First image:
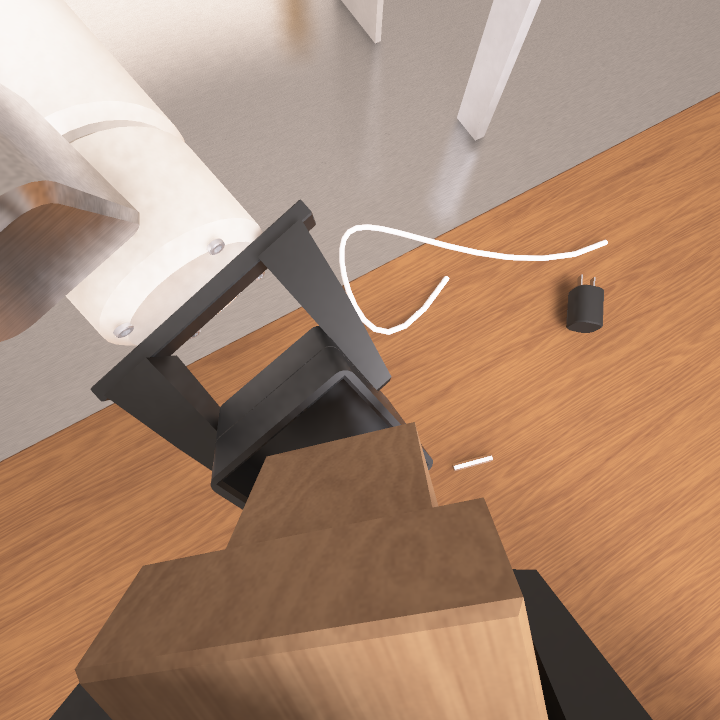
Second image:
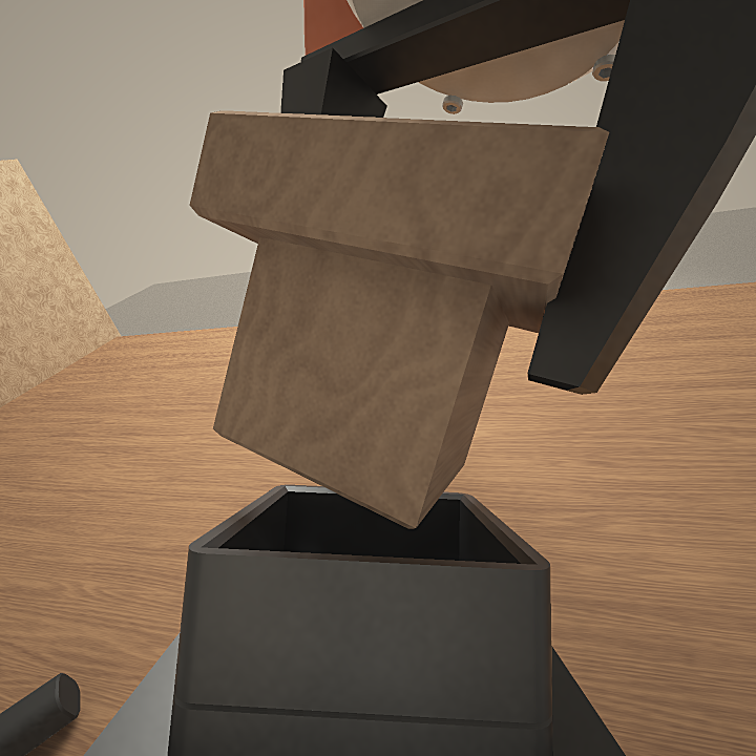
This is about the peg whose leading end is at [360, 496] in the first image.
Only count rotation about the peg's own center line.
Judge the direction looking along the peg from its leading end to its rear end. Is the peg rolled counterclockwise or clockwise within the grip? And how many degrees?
Clockwise, 17°
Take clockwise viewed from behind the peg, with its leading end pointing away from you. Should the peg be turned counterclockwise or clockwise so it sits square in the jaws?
Clockwise
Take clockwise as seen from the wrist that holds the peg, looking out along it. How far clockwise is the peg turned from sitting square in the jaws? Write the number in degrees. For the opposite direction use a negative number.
-17
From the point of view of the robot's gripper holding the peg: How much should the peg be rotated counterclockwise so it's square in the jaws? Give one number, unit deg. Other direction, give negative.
-17
